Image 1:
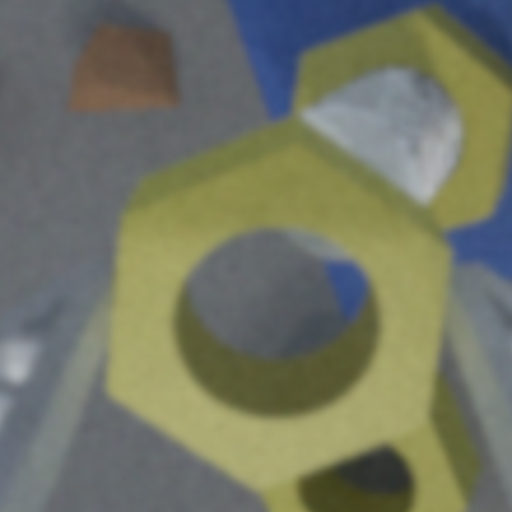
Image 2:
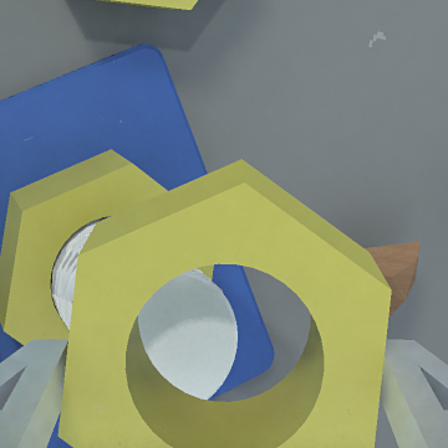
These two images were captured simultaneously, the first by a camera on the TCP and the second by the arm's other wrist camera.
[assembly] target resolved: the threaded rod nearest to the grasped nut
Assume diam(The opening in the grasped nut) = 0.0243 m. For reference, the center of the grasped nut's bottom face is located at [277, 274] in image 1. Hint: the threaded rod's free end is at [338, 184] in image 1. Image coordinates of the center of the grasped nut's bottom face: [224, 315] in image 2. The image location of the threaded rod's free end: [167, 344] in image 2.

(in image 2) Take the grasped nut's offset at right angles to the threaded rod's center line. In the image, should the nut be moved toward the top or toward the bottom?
Bottom
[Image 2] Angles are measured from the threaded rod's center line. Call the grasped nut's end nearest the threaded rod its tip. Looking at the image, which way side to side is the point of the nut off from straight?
Right
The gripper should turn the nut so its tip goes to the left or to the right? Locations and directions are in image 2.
So the tip goes to the left.
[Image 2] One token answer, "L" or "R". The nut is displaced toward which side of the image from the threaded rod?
R
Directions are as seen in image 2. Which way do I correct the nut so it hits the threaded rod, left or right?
left
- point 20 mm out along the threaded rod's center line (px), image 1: [299, 216]
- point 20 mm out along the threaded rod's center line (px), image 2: [204, 388]
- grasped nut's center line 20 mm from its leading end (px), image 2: [224, 362]
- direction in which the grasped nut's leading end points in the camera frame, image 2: [0.00, 0.00, 1.00]
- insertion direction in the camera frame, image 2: [-0.29, -0.01, 0.96]
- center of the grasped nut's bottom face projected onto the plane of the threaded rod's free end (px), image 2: [191, 284]
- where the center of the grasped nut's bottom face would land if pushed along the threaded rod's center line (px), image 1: [312, 241]
